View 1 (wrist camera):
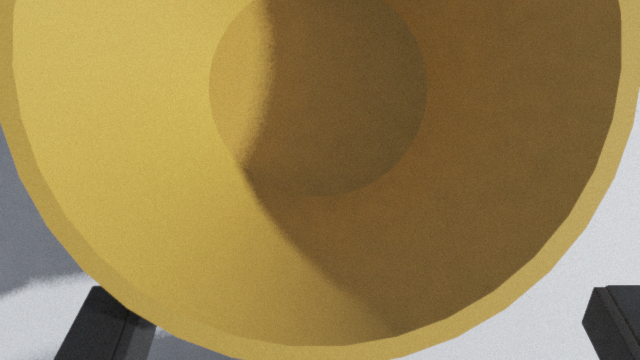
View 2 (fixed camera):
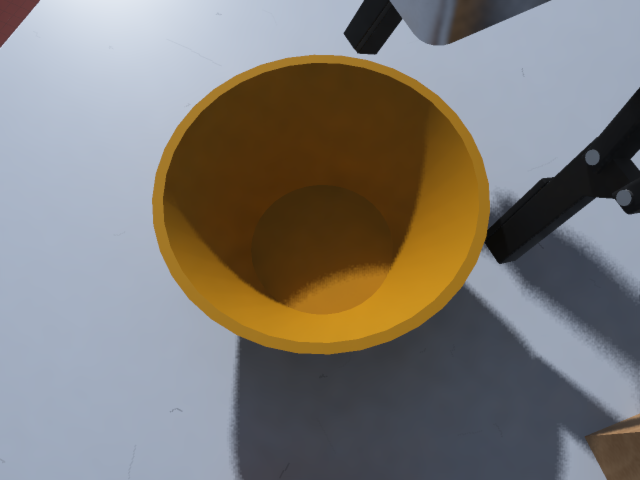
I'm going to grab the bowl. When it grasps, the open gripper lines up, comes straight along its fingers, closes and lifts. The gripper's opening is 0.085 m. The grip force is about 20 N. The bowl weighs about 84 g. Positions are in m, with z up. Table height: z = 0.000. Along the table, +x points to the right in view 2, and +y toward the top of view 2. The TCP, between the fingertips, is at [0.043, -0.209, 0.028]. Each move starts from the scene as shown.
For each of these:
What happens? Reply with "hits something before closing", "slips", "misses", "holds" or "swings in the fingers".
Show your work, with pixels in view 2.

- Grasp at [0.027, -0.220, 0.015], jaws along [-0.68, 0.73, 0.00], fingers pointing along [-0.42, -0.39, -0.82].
Open fingertips: [302, 112] and [464, 261]
Their height above the table: 0.015 m
Way in: clear.
The fingers overlap it by 0.041 m from their tips.
They meet a corner or a slope.
That's too steep for friction to hold.
Answer: slips

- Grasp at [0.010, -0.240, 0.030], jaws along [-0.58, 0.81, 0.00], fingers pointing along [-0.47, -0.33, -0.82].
Open fingertips: [264, 128] and [411, 309]
Their height above the table: 0.030 m
Way in: a finger hits the bowl at [294, 65].
Answer: hits something before closing
